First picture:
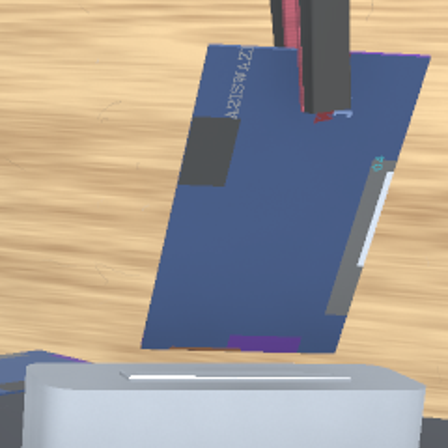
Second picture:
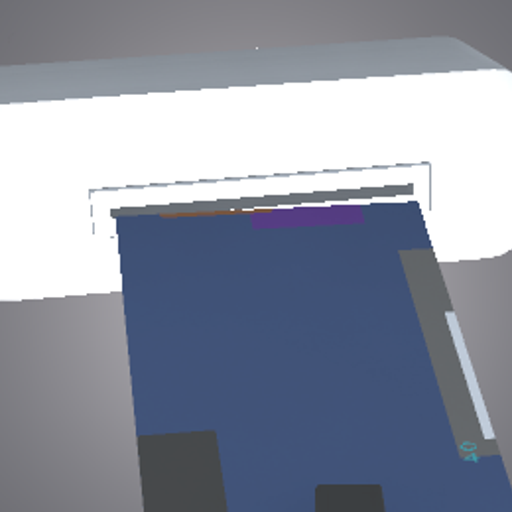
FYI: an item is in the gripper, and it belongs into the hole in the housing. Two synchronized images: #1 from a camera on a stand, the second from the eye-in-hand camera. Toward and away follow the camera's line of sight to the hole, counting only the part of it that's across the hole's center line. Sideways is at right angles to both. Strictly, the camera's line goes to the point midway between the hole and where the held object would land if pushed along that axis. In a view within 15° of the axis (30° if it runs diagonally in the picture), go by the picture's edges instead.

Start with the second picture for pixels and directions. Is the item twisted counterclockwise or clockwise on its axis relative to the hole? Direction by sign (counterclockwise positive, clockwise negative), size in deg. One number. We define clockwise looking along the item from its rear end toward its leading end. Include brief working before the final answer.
Across its leading end, its midline runs from [123, 217] to [410, 202]
Matched to the hole, that would run from [123, 221] to [410, 198]
So it's rolled about 2° clockwise
Answer: -2
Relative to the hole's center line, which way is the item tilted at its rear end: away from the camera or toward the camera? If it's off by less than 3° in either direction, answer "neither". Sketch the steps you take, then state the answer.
Leading end at [269, 209]
50 mm back along its center line: [315, 426]
If it were straight, that would be at [316, 308]
The difference has a component of 118.0 px away from the camera
At about 6.16 px/mm, that's 118.0 / 6.16 = 19.2 mm
Its rear end leans asin(19.2 / 50) = 23° that way, so its leading end points toward the camera
Answer: away
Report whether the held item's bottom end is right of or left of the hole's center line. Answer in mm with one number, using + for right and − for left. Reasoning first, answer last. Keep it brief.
Leading end at [269, 209], hole at [264, 201]
Gap along the axis ≈ 6.1 mm
Pushed straight in, it lands at [264, 200]
Its miss has a component of 1.0 px right
Scale that way ≈ 5.54 px/mm
Offset = 1.0 / 5.54 = 0.2 mm
Answer: 0.2
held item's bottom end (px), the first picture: [238, 351]
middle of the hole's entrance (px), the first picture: [236, 373]
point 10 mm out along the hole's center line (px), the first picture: [239, 336]
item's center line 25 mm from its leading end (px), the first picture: [259, 272]
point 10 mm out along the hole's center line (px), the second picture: [271, 217]
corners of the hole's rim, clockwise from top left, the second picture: [110, 208], [412, 183], [412, 195], [112, 220]
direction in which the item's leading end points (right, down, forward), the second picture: [-0.15, -0.77, 0.62]
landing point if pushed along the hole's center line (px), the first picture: [236, 373]
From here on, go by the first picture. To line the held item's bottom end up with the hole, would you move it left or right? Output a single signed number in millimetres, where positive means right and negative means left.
0.0
